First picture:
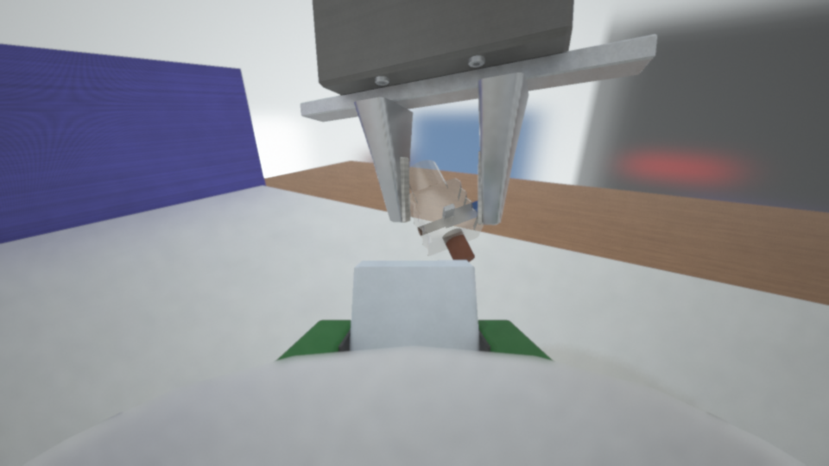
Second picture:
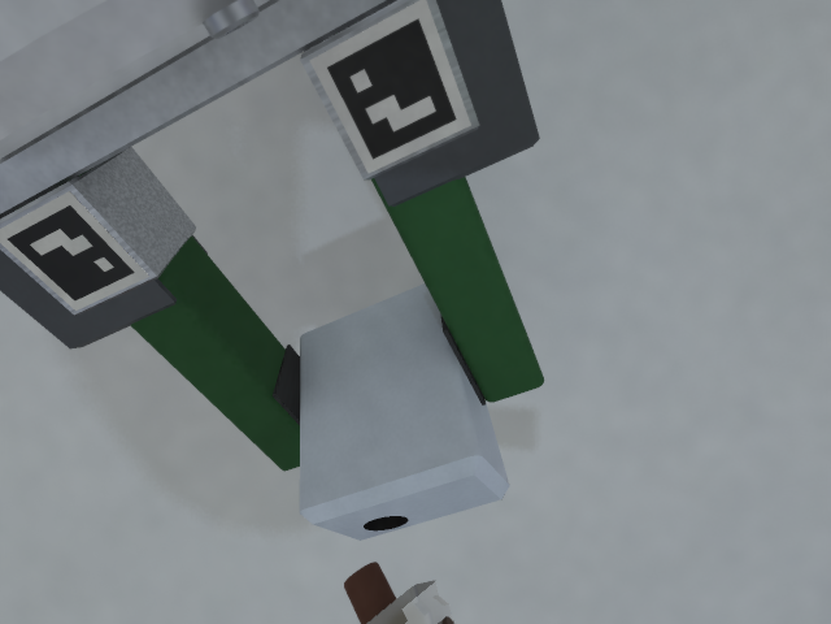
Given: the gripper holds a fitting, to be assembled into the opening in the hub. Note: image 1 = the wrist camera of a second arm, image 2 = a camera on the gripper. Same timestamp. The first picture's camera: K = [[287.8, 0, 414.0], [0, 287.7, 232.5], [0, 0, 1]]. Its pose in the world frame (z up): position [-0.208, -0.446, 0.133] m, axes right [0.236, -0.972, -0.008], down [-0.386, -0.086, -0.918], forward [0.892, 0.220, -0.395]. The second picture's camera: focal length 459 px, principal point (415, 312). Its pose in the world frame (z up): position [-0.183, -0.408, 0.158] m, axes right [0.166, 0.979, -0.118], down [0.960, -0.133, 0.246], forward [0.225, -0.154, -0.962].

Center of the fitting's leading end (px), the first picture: (465, 261)
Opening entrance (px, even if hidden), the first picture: (433, 266)
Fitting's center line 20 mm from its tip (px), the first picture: (443, 217)
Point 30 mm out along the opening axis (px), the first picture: (431, 183)
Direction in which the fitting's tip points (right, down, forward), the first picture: [0.37, 0.84, -0.39]
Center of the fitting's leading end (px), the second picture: (360, 573)
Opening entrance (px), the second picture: (385, 523)
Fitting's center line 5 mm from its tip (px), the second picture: (371, 596)
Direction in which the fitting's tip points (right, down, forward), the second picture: [-0.53, -0.65, 0.55]
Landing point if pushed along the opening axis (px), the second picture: (359, 551)
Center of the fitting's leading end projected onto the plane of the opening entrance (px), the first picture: (466, 272)
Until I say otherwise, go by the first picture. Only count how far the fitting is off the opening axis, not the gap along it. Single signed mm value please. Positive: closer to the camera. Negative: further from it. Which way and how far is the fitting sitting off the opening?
-15
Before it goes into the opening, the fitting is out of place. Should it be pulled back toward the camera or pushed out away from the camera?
Pulled back
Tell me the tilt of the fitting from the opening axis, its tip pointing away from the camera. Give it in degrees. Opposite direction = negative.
-6
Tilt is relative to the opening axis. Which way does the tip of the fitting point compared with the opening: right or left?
Right
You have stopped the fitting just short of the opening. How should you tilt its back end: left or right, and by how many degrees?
Right, 22°
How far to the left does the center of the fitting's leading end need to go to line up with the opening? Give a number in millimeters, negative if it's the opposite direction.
11
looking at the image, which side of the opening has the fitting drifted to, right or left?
right
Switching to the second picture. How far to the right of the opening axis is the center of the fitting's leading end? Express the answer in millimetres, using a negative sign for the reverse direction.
-6
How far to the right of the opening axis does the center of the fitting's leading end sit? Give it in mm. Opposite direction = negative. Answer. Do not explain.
-6
